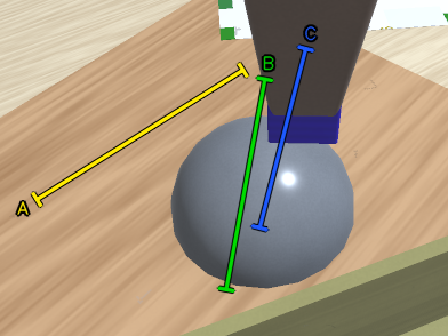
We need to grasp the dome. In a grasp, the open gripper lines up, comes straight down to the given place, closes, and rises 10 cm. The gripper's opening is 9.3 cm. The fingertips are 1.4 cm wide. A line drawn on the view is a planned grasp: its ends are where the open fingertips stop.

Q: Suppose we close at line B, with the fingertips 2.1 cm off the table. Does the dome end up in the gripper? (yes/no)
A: no
